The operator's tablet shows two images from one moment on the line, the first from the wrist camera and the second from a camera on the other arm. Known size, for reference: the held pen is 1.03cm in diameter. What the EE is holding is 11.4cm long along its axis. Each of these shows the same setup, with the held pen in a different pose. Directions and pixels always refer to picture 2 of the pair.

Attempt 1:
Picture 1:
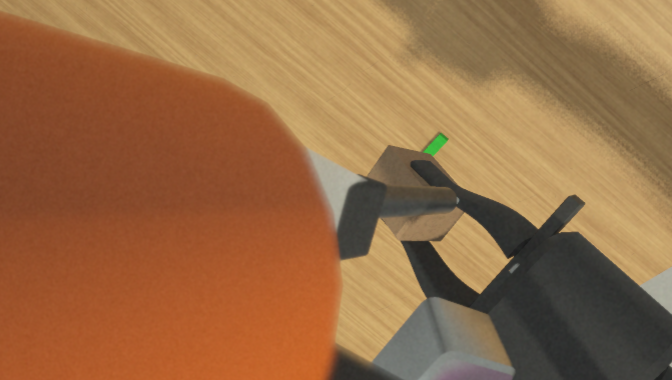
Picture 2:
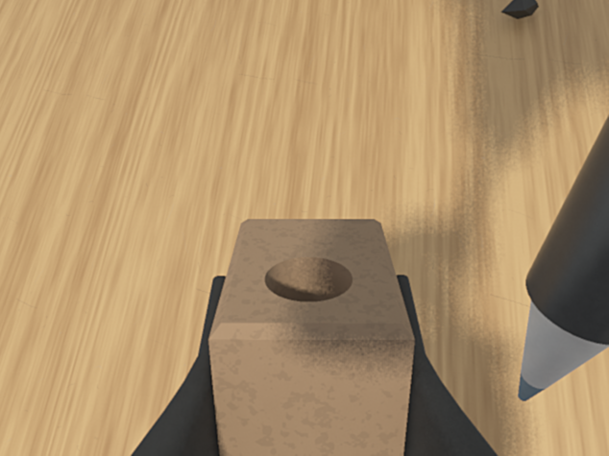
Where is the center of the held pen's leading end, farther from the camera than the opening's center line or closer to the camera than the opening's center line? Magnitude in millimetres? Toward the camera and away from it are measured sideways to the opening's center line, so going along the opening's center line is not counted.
Closer, 21 mm

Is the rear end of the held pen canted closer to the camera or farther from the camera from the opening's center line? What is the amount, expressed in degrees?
Closer, 12.2°
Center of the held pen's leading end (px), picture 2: [522, 397]
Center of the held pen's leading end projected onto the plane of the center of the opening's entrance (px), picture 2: [522, 399]

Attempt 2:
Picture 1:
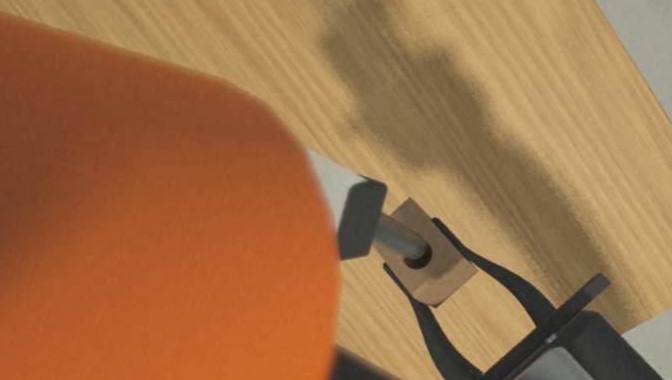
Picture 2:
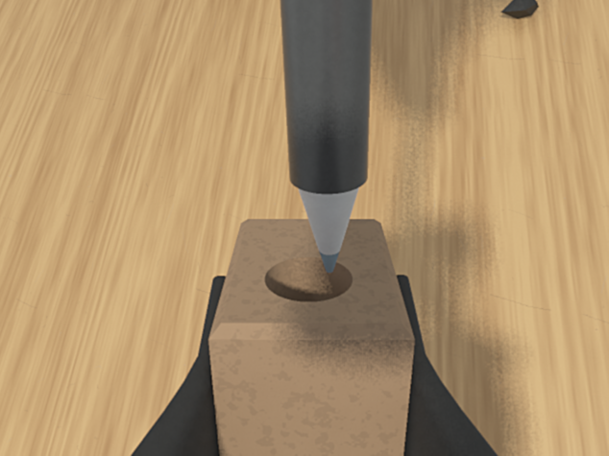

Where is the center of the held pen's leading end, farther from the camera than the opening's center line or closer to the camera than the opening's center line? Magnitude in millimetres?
Closer, 2 mm

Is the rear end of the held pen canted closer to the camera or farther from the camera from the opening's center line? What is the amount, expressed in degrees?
Closer, 5.8°
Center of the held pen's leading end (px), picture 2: [329, 270]
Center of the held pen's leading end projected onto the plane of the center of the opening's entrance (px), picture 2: [329, 285]

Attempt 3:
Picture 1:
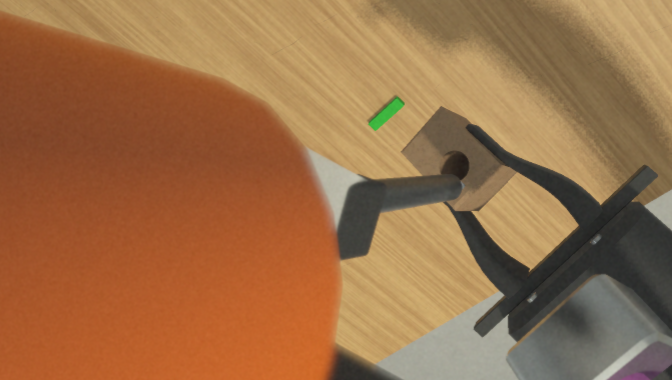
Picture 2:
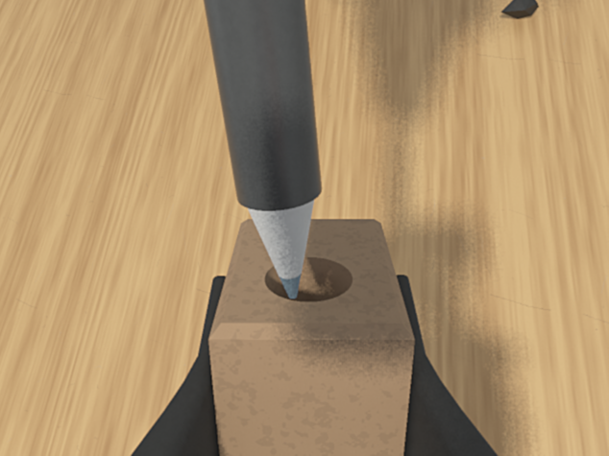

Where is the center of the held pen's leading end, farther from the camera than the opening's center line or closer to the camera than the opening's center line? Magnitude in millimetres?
Closer, 9 mm

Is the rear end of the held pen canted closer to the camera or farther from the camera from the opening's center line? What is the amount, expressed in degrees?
Closer, 2.2°
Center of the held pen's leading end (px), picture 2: [292, 296]
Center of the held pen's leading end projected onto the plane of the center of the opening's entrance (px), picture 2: [293, 313]

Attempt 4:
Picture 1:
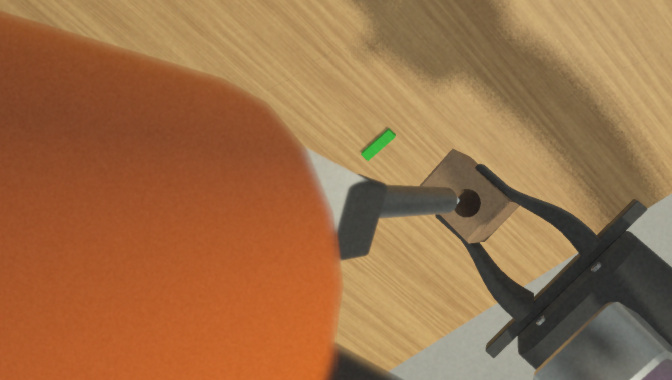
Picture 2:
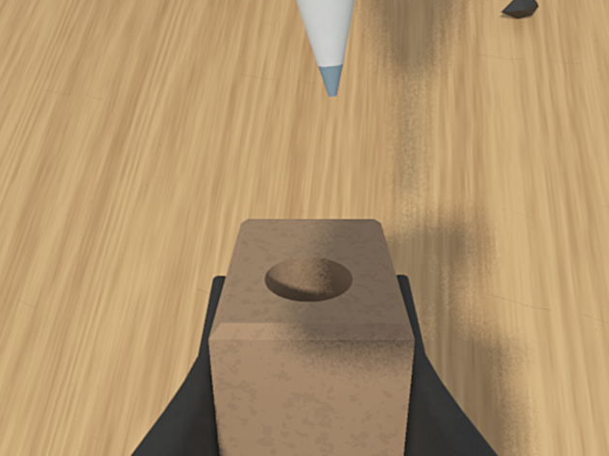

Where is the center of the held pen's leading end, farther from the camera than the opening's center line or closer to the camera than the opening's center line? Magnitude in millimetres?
Closer, 3 mm

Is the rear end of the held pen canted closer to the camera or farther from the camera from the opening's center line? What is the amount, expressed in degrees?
Farther, 0.9°
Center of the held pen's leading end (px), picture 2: [332, 95]
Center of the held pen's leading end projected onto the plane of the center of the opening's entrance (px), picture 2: [329, 288]
